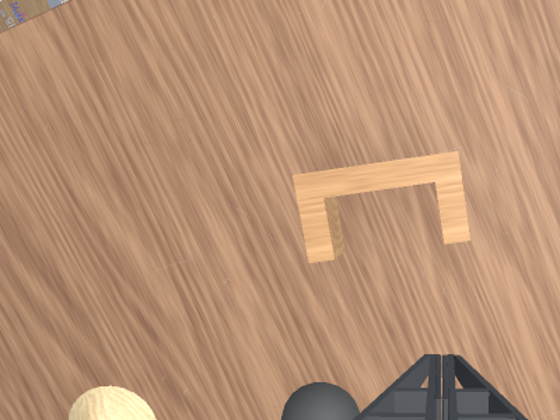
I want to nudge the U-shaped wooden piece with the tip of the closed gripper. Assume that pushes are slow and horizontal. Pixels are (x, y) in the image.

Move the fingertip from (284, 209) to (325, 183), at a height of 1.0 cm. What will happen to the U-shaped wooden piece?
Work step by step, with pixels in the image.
In the image, it goes mostly right.
The center of mass is at (383, 194).
The push's line passes above the center of mass.
Pushing right, above the center of mass, turns it clockwise.
Answer: It slides, and turns clockwise by about 10° (seen from above).
